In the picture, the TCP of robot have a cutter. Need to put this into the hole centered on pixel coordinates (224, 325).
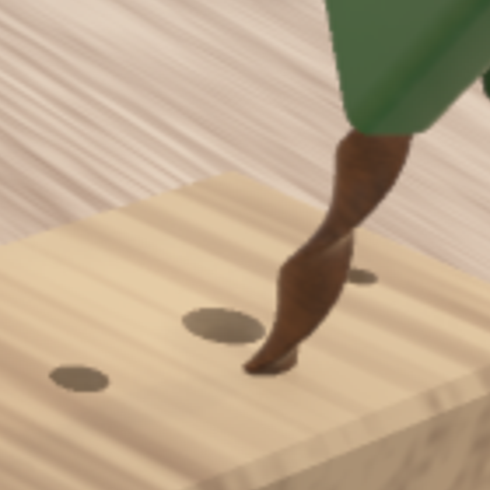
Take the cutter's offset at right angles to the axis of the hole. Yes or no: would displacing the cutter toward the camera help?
No

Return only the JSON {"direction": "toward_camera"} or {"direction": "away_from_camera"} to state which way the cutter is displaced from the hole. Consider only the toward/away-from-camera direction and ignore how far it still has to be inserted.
{"direction": "toward_camera"}

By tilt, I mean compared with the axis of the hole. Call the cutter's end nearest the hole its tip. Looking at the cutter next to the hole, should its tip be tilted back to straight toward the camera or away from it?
Its tip should be tilted back toward the camera.

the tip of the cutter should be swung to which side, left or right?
right

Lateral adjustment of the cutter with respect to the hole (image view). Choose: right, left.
Left

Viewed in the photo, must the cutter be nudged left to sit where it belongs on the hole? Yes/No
Yes

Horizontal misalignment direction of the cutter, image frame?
right
